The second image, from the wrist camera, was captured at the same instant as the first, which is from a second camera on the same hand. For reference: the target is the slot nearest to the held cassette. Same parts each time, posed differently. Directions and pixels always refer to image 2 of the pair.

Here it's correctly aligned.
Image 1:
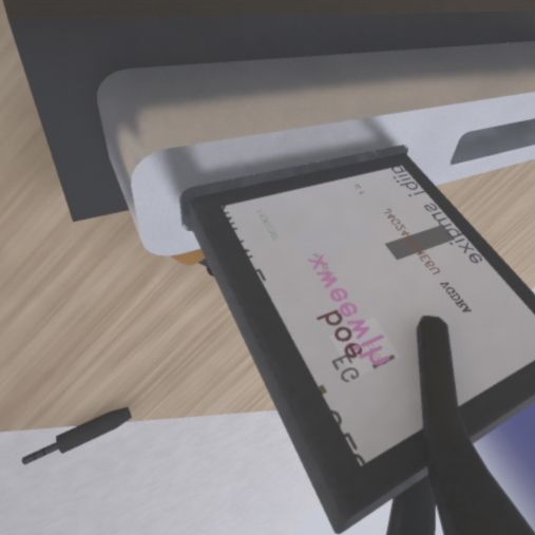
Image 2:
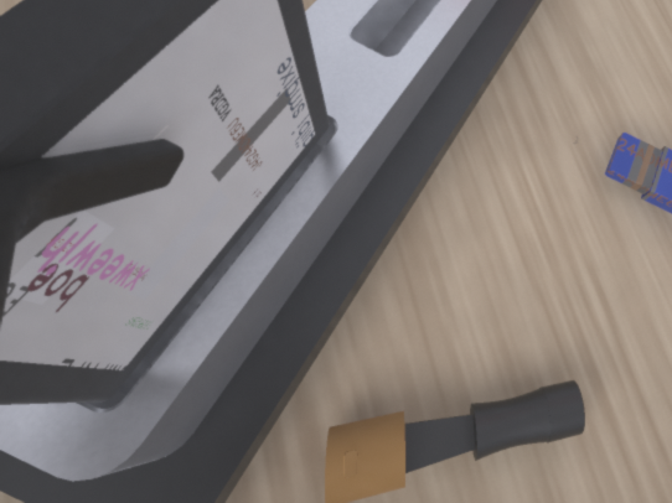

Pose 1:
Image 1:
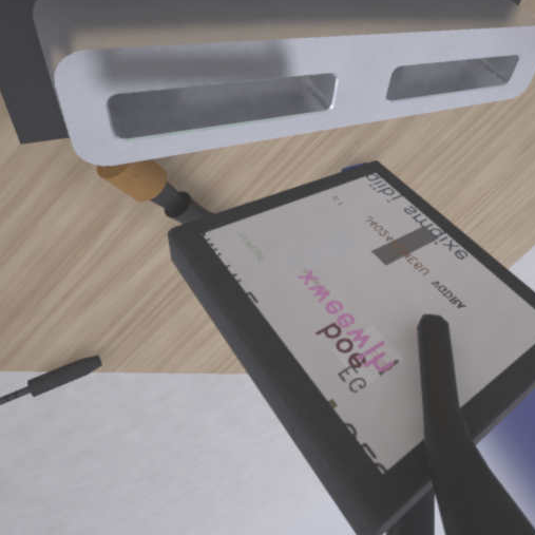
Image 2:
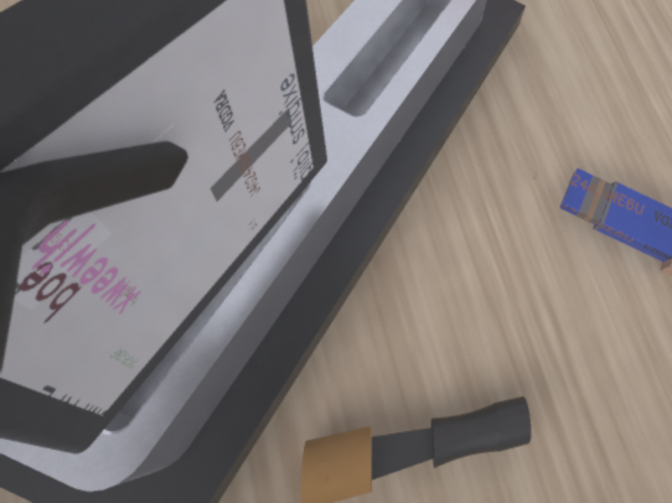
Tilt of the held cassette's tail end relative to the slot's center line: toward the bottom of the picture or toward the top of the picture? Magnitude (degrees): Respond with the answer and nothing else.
8° up
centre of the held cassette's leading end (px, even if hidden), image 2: (204, 267)
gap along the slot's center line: 32 mm
